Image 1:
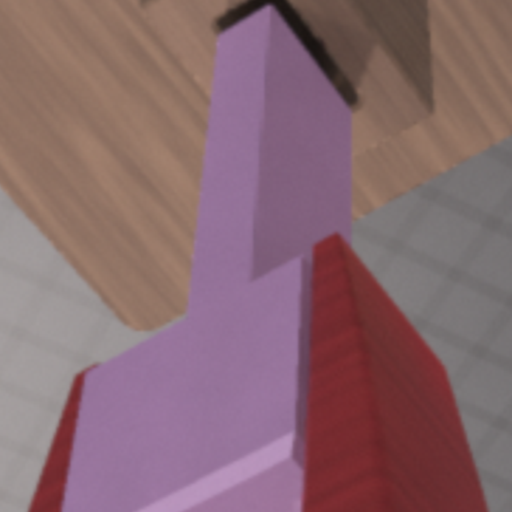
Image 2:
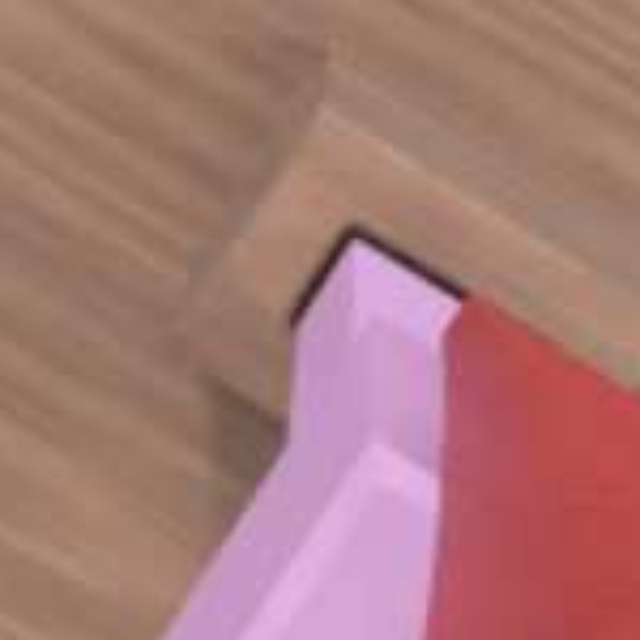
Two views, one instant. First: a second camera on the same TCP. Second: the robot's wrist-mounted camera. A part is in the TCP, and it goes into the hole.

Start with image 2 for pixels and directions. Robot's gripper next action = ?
It's lined up and straight, so push it straight in.
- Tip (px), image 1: [285, 75]
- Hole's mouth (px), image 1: [289, 63]
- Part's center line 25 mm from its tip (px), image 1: [277, 215]
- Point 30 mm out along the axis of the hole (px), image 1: [280, 233]
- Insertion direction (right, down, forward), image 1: [0.00, -0.61, 0.79]
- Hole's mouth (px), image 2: [424, 342]
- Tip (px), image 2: [427, 344]
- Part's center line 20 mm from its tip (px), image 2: [433, 431]
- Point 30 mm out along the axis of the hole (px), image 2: [429, 476]
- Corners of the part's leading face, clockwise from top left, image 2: [354, 238], [556, 362], [499, 449], [297, 326]
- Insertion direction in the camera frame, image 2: [0.00, -0.20, 0.98]
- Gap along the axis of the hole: 2 mm
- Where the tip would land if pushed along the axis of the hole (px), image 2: [427, 337]
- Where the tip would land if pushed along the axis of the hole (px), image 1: [286, 65]
